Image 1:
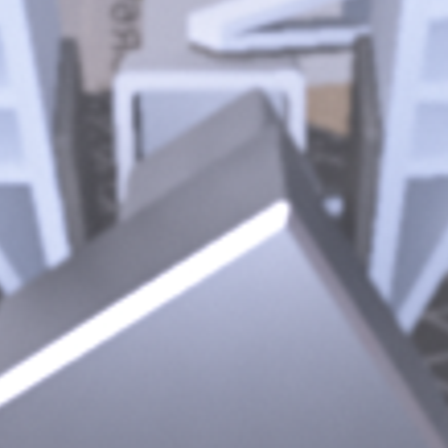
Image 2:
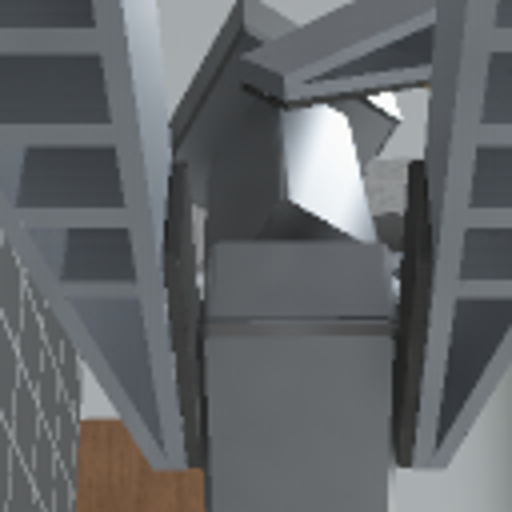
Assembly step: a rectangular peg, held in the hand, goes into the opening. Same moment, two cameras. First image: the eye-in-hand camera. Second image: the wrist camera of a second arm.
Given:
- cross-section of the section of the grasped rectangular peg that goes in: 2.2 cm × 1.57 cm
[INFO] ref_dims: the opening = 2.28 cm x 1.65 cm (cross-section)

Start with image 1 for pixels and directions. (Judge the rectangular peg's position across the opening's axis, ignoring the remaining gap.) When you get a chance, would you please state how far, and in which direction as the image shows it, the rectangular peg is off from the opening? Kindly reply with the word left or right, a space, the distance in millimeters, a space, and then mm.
right 2 mm
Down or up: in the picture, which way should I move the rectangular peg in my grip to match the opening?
up
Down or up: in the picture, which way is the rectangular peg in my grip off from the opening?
down
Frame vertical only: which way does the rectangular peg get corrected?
Toward the top
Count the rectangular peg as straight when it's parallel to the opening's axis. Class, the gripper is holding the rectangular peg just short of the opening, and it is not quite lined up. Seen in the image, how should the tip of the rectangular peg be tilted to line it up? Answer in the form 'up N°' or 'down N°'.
down 3°
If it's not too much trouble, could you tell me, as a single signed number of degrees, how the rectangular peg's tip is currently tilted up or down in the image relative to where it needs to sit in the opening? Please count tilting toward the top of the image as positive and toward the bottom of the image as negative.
+3°
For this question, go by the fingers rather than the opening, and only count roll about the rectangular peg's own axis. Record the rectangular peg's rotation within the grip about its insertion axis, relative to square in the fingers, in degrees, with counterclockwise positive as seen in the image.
+32°
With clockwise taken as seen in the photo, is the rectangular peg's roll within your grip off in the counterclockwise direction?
Yes
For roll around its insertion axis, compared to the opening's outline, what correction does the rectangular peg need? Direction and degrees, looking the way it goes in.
Clockwise 32°
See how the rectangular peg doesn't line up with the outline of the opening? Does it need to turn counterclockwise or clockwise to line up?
clockwise
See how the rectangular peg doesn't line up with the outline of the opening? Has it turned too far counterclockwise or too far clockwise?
counterclockwise
